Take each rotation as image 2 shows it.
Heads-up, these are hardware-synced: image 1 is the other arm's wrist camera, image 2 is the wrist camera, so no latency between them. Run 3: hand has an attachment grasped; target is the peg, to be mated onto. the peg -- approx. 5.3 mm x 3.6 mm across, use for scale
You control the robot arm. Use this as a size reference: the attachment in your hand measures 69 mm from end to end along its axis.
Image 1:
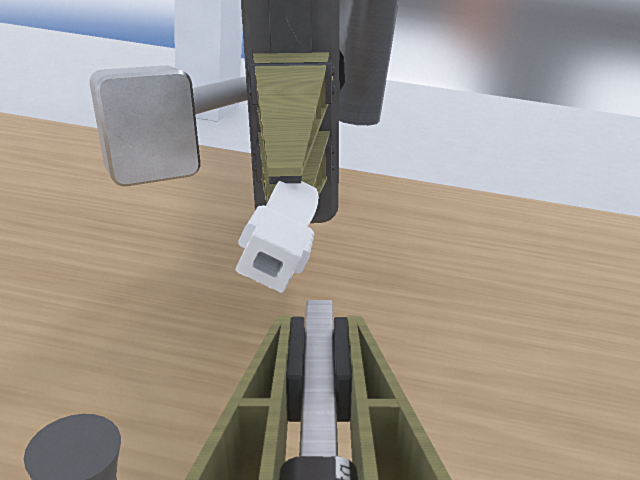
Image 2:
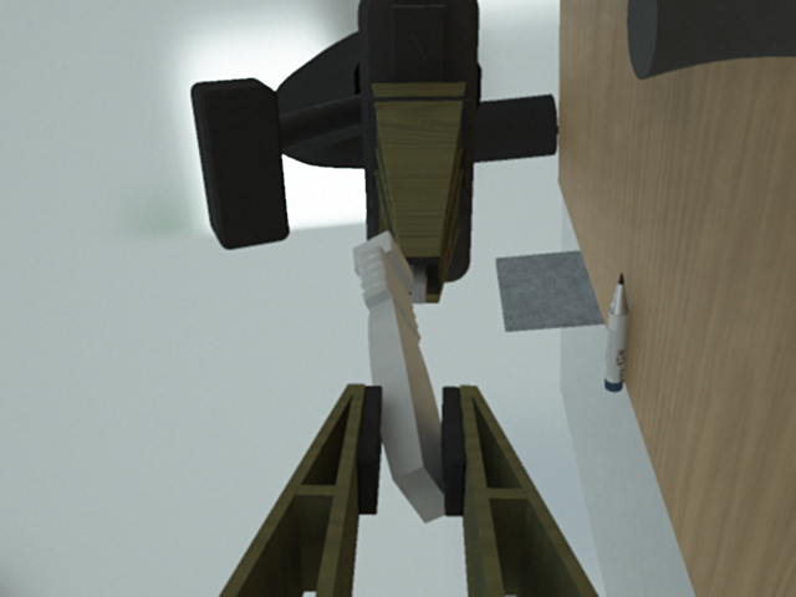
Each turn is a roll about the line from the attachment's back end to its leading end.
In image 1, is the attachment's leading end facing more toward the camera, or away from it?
Toward
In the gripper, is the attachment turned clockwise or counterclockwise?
Counterclockwise
